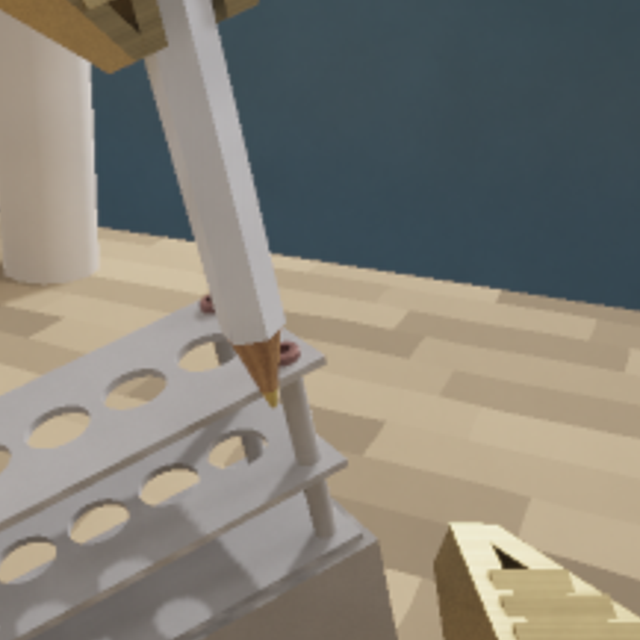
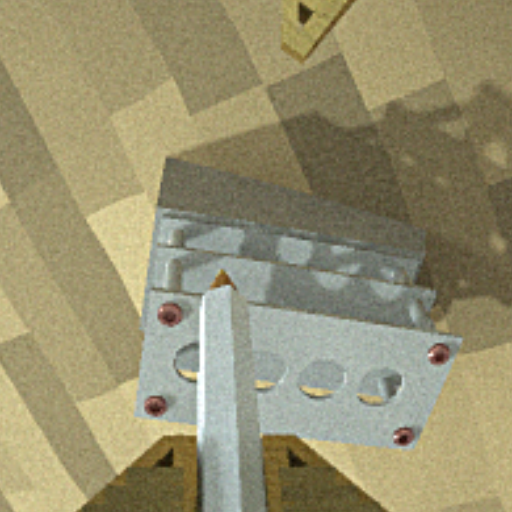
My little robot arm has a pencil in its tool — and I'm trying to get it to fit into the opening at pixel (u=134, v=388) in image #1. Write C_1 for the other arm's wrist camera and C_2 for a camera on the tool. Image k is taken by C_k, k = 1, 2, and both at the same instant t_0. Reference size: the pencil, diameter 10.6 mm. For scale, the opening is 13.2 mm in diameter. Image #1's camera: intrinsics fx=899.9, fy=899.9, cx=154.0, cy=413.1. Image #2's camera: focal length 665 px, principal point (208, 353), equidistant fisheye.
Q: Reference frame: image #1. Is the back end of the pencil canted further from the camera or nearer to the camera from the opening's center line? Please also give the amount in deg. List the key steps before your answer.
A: Leading end at (273, 406)
50 mm back along its center line: (200, 123)
If it were straight, that would be at (200, 123)
The difference has a component of 0.0 px further from the camera
At about 2.24 px/mm, that's 0.0 / 2.24 = 0.0 mm
Its back end leans asin(0.0 / 50) = 0° that way
=> 0°
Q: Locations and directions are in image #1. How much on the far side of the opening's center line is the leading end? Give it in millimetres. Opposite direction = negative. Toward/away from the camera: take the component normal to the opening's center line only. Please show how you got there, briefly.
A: Image #1: leading end at (273, 406), opening at (134, 388)
Image #2: leading end at (222, 271), opening at (261, 371)
Let g be the gap along the axis, d the offset away from image #1's camera, and s the offset to the right in image #1
s ≈ 23.1 mm
In image #1 it looks -11.0 mm out along the axis: 0.86 g + 0.52 d - 0.04 s = -11.0
In image #2 it looks -6.5 mm across the axis (right is positive): -0.57 d - 0.82 s = -6.5
Solving: g = 1.5 mm, d = -21.8 mm
=> -21.8
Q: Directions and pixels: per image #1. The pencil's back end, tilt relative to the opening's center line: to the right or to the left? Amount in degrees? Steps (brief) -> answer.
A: Leading end at (273, 406)
50 mm back along its center line: (200, 123)
If it were straight, that would be at (200, 123)
The difference has a component of 0.0 px to the right
At about 7.19 px/mm, that's 0.0 / 7.19 = 0.0 mm
Its back end leans asin(0.0 / 50) = 0° that way
=> 0°
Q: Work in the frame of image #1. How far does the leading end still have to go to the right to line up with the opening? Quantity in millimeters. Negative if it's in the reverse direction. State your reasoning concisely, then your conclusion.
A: Leading end at (273, 406), opening at (134, 388)
Gap along the axis ≈ 1.7 mm
Pushed straight in, it lands at (275, 414)
Its miss has a component of 126.9 px to the right
Scale that way ≈ 5.49 px/mm
Offset = 126.9 / 5.49 = 23.1 mm
=> -23.1
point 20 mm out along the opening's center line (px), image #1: (102, 299)
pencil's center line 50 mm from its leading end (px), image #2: (227, 408)
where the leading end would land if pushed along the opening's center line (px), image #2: (222, 267)
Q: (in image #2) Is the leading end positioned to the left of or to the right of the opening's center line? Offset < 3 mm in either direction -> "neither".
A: left
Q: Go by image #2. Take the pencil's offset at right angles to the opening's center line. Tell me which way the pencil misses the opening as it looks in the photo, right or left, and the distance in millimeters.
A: Left, 7.7 millimeters
